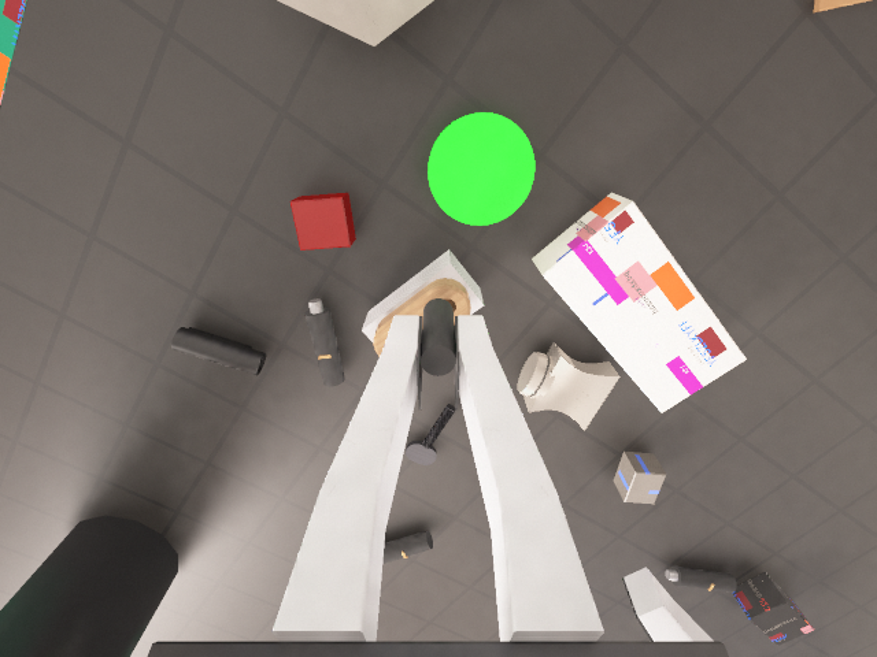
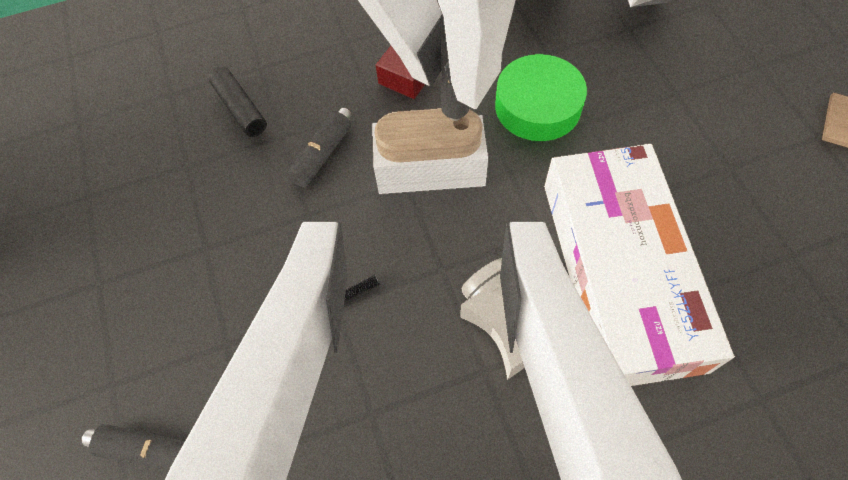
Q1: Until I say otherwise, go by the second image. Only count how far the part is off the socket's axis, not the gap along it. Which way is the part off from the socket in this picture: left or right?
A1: left
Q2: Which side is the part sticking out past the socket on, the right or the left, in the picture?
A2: left
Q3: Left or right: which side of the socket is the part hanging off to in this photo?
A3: left
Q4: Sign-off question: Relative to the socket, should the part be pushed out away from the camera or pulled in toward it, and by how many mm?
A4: In toward the camera, 2.7 mm
